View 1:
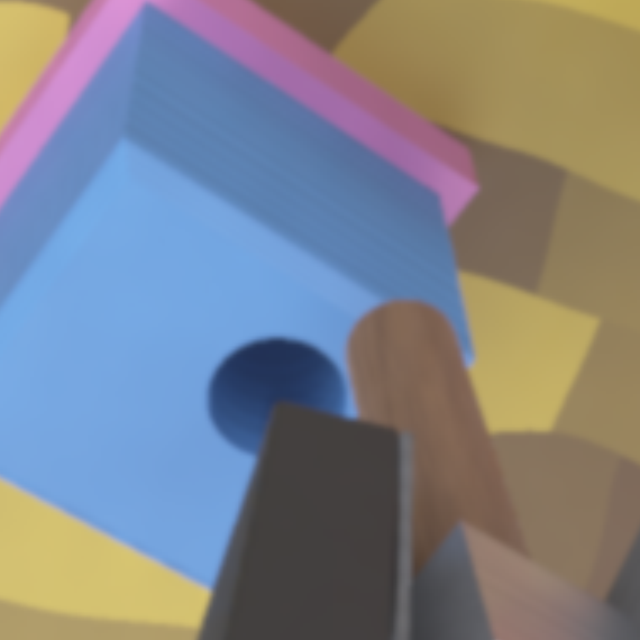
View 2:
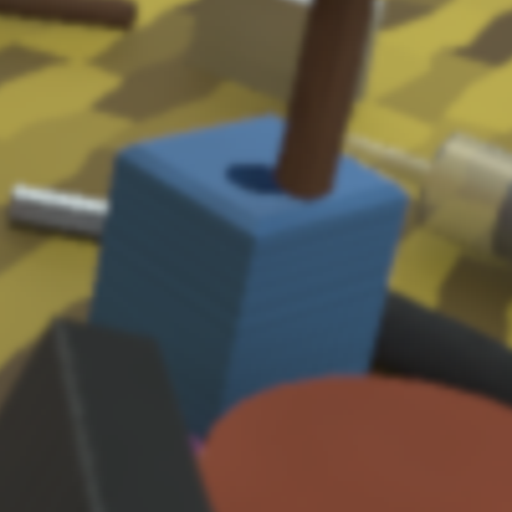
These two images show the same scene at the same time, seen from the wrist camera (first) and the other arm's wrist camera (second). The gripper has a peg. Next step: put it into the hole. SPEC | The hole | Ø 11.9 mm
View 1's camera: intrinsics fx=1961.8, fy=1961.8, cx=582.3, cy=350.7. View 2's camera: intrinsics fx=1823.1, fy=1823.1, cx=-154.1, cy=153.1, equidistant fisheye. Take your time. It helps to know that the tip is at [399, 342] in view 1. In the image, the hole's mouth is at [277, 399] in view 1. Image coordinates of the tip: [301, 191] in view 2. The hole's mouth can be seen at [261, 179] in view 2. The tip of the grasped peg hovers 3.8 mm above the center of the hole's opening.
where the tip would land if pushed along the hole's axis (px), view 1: [396, 322]
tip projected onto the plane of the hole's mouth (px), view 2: [296, 214]
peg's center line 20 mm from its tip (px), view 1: [431, 459]
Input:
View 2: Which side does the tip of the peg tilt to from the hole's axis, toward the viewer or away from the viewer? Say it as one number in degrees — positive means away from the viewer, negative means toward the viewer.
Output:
+3
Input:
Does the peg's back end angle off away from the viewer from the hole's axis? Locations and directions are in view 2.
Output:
no
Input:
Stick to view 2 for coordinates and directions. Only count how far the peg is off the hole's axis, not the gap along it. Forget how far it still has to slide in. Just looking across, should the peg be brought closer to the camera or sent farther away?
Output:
farther away
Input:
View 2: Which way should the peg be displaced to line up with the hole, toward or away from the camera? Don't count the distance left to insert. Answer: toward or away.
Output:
away
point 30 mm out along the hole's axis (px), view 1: [281, 597]
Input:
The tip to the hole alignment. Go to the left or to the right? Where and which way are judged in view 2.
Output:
left
